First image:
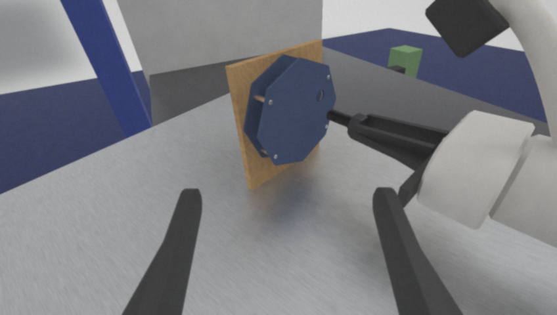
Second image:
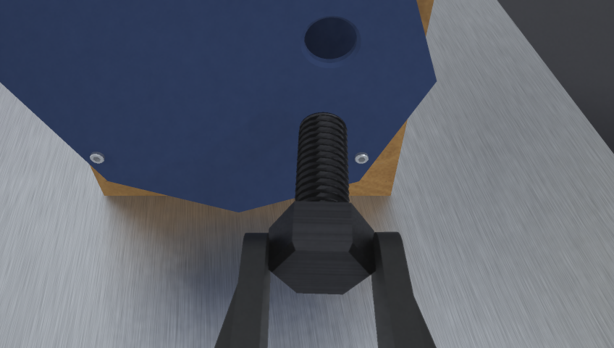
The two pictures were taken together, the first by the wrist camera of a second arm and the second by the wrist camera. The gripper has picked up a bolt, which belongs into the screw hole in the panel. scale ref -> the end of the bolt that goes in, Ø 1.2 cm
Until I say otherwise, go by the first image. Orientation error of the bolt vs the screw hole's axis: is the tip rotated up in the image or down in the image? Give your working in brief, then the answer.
Tip at (329, 114)
20 mm back along its center line: (345, 120)
If it were straight, that would be at (346, 119)
The difference has a component of 0.6 px down in the image
At about 1.05 px/mm, that's 0.6 / 1.05 = 0.6 mm
Its rear end leans asin(0.6 / 20) = 2° that way, so its tip points up in the image
Answer: Up

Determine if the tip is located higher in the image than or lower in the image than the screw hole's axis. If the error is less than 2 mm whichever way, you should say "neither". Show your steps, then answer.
Tip at (329, 114), screw hole at (320, 96)
Gap along the axis ≈ 14.1 mm
Pushed straight in, it lands at (319, 110)
Its miss has a component of 13.5 px down in the image
Scale that way ≈ 0.99 px/mm
Offset = 13.5 / 0.99 = 13.6 mm
Answer: Lower

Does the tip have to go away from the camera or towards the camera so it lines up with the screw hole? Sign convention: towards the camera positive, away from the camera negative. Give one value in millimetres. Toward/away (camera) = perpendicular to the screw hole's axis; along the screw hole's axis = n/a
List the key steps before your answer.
The first image: tip at (329, 114), screw hole at (320, 96)
The second image: tip at (322, 128), screw hole at (330, 43)
Let g be the gap along the axis, d the offset away from the first image's camera, and s the offset downward in the first image
s ≈ 13.7 mm
In the first image it looks 14.6 mm out along the axis: 0.82 g + 0.58 d - 0.02 s = 14.6
In the second image it looks -3.4 mm across the axis (right is positive): 0.81 d - 0.59 s = -3.4
Solving: g = 14.0 mm, d = 5.8 mm
Answer: 5.8

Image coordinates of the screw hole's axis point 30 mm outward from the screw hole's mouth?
(345, 104)

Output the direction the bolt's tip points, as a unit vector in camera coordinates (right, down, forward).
[-0.66, -0.41, 0.63]

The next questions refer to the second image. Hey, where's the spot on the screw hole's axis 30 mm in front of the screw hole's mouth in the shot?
(336, 129)

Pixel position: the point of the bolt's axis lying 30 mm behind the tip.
(321, 231)

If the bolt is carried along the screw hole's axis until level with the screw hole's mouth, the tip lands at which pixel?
(321, 91)
